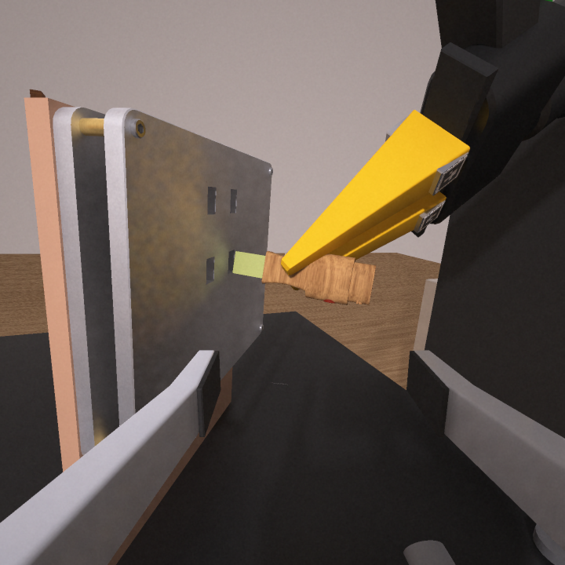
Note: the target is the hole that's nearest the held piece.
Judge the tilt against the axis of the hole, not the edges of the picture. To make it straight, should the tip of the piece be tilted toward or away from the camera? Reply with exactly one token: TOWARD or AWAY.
TOWARD

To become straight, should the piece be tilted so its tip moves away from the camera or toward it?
It should be tilted so its tip moves toward the camera.

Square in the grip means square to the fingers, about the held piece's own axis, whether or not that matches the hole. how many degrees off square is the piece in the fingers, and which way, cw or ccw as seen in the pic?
24° ccw

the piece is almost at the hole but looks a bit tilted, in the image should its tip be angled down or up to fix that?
its tip should be angled down.

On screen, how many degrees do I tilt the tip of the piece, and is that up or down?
2°, down

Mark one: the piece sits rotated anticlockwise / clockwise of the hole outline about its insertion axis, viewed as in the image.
clockwise

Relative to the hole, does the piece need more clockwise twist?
No.

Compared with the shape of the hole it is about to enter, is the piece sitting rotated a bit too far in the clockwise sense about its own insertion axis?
Yes
